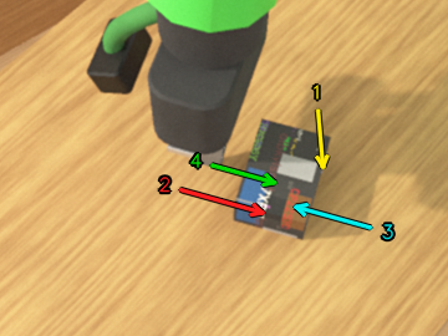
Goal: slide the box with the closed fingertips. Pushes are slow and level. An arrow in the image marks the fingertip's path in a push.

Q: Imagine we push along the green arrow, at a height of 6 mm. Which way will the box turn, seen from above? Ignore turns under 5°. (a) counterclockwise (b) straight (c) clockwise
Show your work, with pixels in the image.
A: The push goes from (212, 165) to (274, 182).
In the image, it goes mostly right.
The center of mass is at (282, 178). Projected to the push's height, it's at (281, 184).
The push's line passes through the center of mass.
Pushing right, through the center of mass, slides it with almost no turn.
Answer: b
